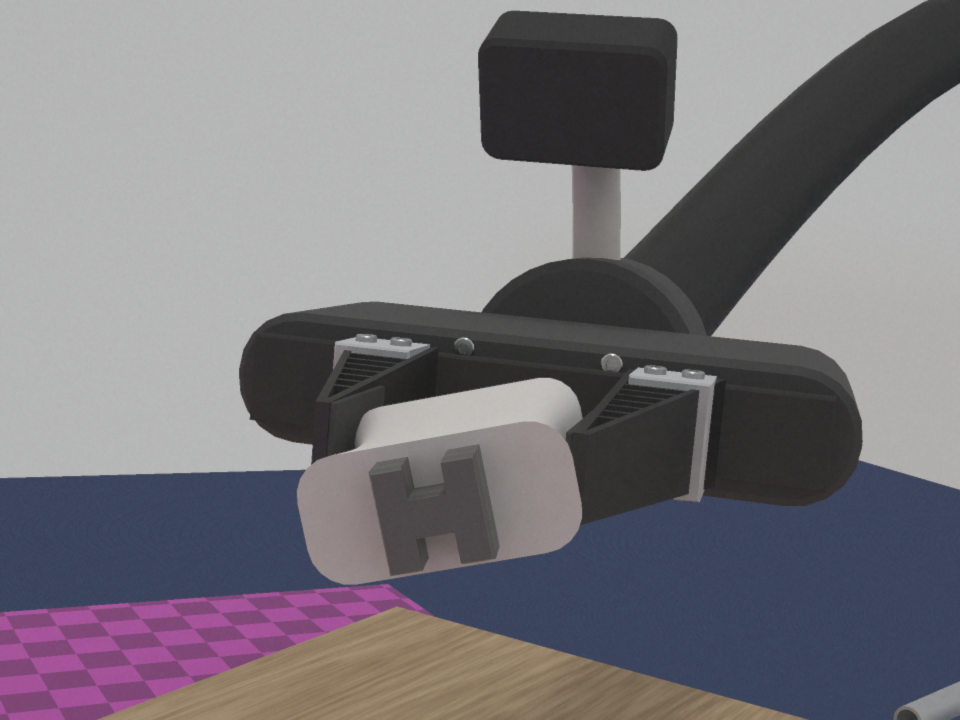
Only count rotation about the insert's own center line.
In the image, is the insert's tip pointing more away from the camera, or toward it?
toward
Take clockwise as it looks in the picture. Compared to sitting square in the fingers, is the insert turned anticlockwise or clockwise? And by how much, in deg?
anticlockwise, 16°
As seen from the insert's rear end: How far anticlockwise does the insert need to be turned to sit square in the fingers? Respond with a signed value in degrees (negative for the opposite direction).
16
